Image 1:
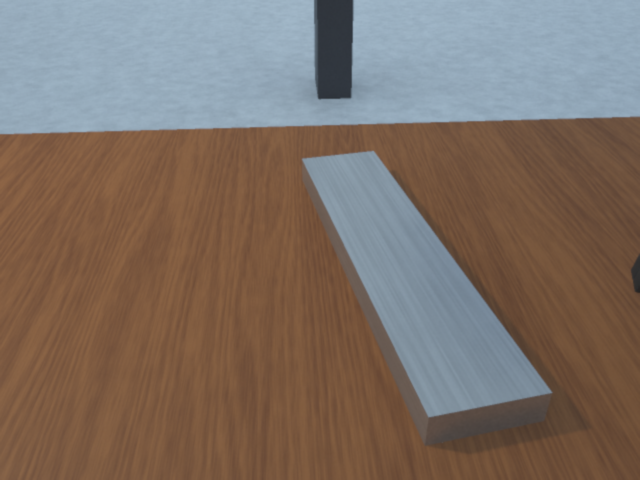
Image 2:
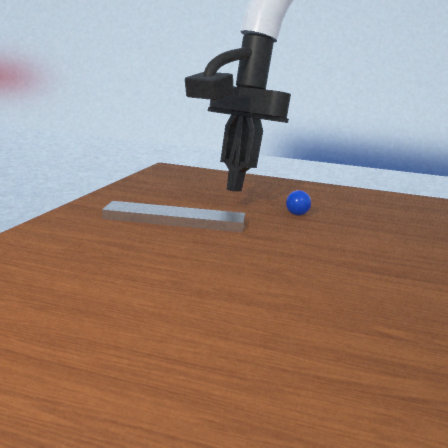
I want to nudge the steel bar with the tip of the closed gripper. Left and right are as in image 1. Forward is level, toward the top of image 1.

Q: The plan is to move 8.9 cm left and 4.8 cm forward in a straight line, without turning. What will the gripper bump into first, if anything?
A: Nothing
